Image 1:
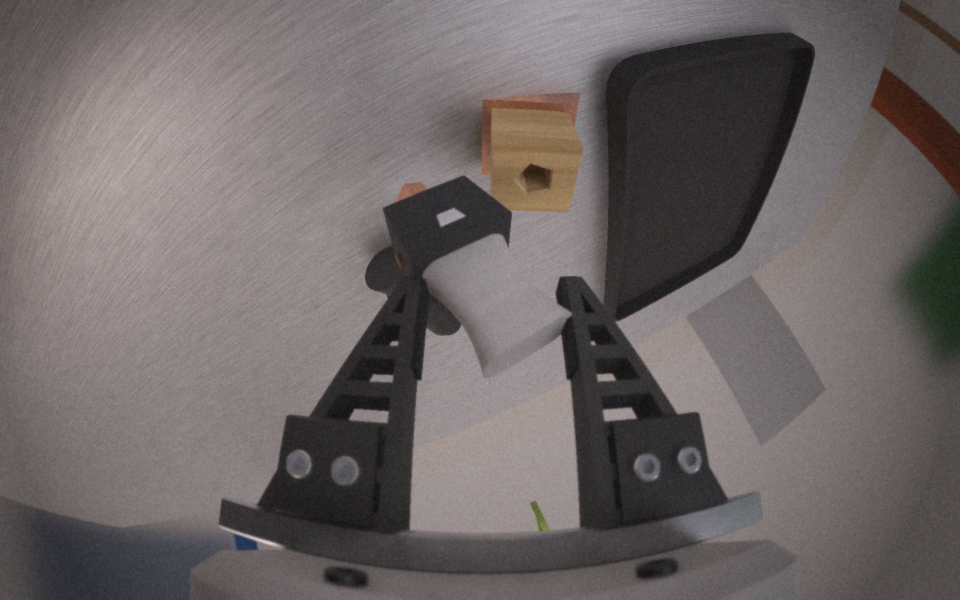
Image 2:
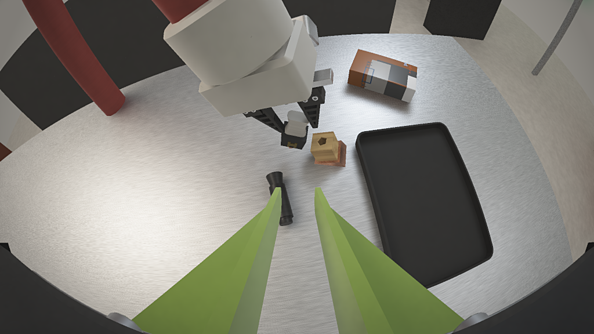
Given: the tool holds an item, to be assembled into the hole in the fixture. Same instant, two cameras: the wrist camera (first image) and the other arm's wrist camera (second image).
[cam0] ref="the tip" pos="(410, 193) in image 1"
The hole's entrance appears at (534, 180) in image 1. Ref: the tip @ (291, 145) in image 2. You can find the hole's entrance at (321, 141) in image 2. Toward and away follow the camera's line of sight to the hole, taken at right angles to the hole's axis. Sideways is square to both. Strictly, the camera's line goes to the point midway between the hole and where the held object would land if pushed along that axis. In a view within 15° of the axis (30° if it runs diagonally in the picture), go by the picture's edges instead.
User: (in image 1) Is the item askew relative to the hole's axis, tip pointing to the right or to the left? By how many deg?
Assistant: Left, 33°
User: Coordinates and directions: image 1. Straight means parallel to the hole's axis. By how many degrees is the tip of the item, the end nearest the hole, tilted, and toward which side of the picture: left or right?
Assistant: 33° to the left
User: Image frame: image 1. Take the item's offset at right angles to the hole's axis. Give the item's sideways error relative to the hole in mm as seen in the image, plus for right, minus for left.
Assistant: -33.2 mm
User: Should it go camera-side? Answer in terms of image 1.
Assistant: Yes.
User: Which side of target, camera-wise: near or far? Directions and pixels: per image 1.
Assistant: Far.
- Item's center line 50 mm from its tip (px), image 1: (521, 334)
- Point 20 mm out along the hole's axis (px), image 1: (544, 231)
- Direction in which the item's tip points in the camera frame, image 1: [-0.53, -0.71, 0.46]
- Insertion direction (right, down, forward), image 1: [0.00, -0.82, 0.57]
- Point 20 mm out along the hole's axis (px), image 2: (315, 129)
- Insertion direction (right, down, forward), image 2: [0.39, 0.48, 0.79]
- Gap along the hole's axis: 2.0 mm
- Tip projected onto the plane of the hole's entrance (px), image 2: (291, 146)
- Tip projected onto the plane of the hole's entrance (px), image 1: (411, 188)
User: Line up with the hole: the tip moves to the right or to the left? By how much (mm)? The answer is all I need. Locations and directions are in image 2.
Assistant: Right, 29.1 mm
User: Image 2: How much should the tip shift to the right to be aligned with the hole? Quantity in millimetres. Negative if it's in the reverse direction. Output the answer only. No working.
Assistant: +29.1
